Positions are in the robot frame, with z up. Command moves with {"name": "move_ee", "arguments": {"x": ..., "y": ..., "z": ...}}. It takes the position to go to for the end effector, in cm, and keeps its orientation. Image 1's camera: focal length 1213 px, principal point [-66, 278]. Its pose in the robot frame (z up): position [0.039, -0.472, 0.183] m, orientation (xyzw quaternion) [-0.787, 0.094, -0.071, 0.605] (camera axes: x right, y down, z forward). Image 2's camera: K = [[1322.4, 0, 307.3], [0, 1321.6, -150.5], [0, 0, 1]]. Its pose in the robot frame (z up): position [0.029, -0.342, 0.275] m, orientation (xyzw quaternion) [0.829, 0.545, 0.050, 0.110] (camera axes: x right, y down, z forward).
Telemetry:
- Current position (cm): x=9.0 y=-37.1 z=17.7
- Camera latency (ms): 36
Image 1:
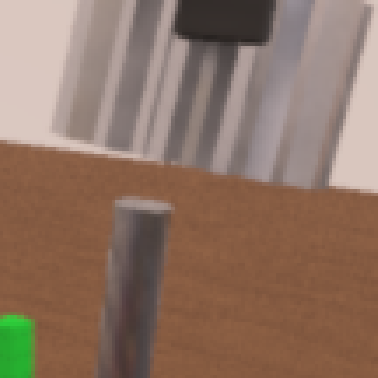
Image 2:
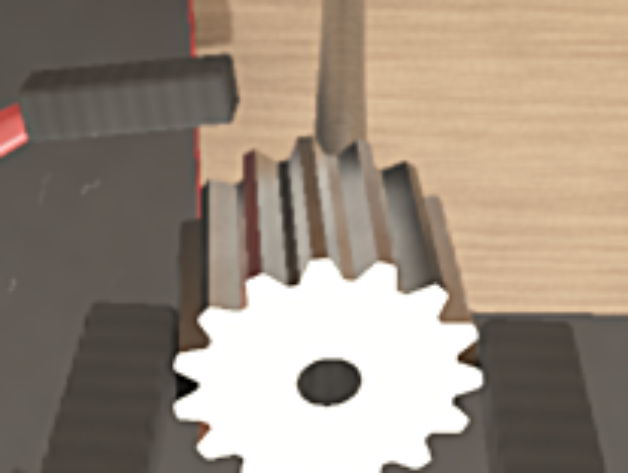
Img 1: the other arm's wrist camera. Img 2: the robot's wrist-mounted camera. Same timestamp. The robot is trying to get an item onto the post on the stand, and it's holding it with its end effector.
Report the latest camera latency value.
36 ms
